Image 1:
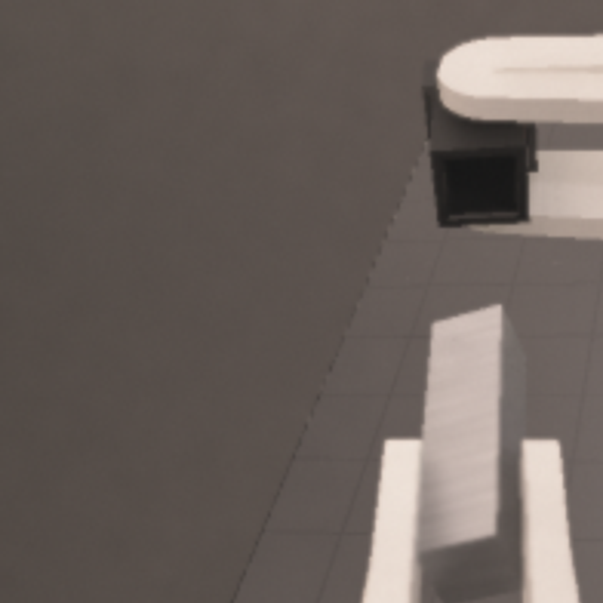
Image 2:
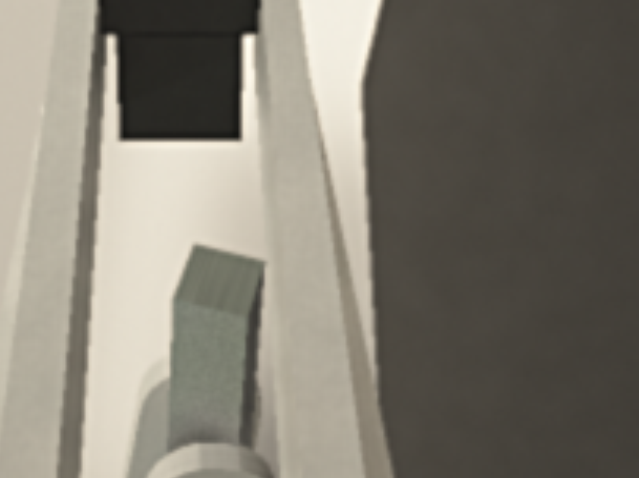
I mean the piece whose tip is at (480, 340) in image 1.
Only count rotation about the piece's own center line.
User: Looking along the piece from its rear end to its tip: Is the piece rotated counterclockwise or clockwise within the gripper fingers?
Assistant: counterclockwise
